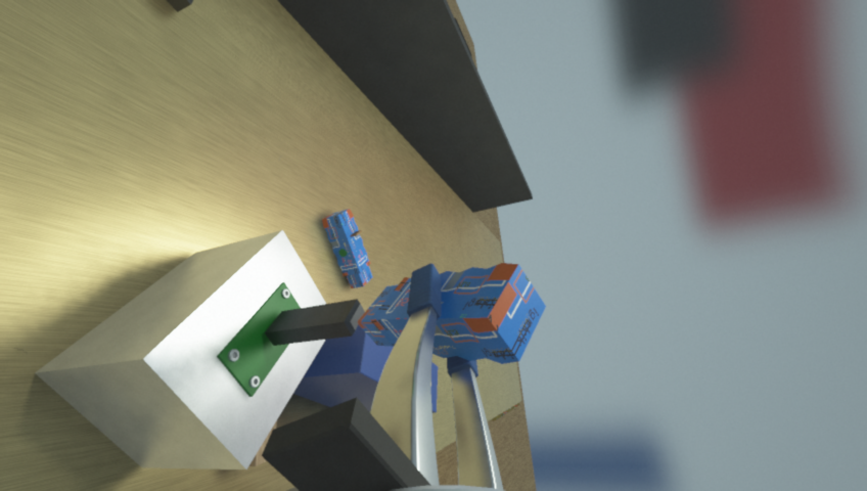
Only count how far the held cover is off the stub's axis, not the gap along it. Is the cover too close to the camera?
Yes.
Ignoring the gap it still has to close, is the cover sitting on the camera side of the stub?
Yes
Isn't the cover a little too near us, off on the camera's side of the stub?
Yes
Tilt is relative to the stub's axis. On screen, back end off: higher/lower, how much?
Lower, 3°
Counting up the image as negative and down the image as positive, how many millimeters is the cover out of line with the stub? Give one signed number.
+1 mm
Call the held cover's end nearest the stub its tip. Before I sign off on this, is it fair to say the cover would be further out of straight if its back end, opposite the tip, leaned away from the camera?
No
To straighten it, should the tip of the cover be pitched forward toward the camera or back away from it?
The tip should be pitched forward toward the camera.
